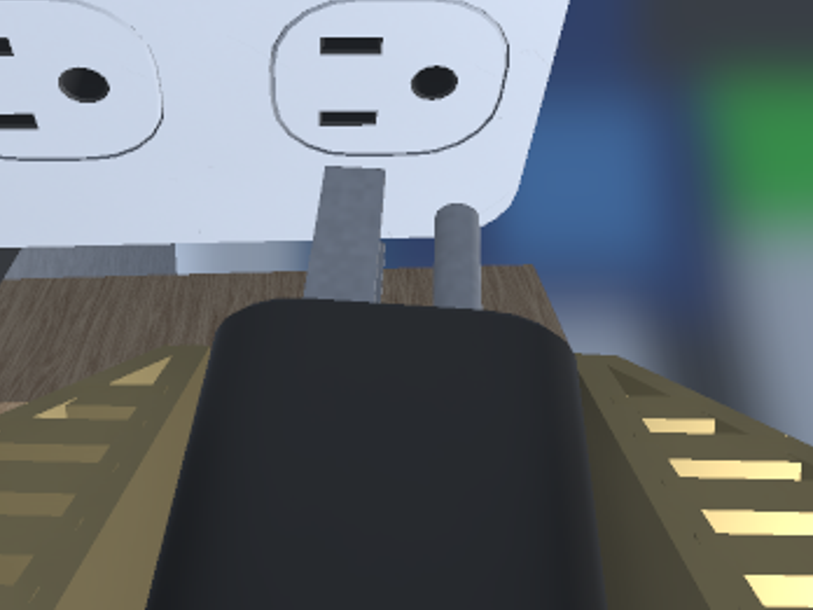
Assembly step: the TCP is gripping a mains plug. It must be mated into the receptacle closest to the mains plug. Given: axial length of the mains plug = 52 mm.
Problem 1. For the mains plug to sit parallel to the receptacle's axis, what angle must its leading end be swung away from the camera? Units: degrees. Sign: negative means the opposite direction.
-1.5
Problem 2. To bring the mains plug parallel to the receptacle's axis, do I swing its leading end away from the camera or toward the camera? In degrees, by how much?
1.5 degrees toward
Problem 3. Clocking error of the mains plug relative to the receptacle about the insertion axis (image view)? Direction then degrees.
CCW 3.3 deg
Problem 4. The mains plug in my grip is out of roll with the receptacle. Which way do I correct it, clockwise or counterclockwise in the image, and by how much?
Clockwise, by 3.3°.
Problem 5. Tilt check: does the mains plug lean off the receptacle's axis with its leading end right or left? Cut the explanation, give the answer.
right
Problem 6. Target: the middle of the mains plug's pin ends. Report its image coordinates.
(403, 210)
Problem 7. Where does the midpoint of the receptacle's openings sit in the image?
(389, 83)
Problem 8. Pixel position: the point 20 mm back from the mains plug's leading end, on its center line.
(392, 389)
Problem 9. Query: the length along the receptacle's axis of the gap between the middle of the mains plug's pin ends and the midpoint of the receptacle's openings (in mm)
20.1
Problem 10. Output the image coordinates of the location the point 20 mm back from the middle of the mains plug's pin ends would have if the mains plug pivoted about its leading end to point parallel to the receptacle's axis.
(424, 390)
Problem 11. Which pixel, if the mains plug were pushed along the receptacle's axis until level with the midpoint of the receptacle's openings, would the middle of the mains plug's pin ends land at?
(389, 84)
